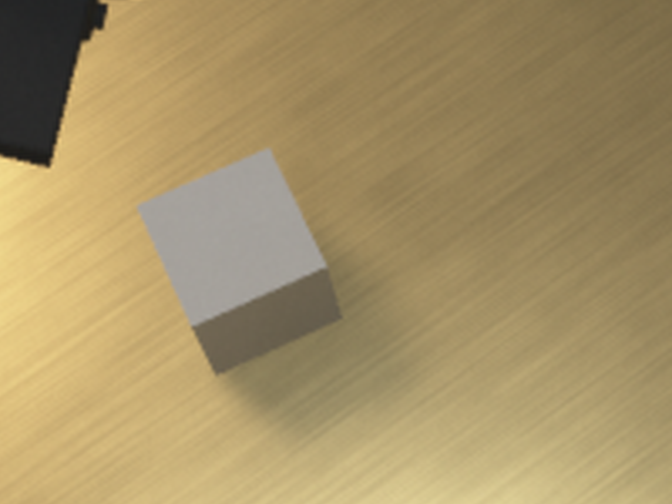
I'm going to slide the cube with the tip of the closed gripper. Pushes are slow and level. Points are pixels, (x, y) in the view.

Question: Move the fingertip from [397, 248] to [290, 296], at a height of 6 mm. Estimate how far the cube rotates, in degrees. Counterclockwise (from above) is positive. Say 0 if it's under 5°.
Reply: -34
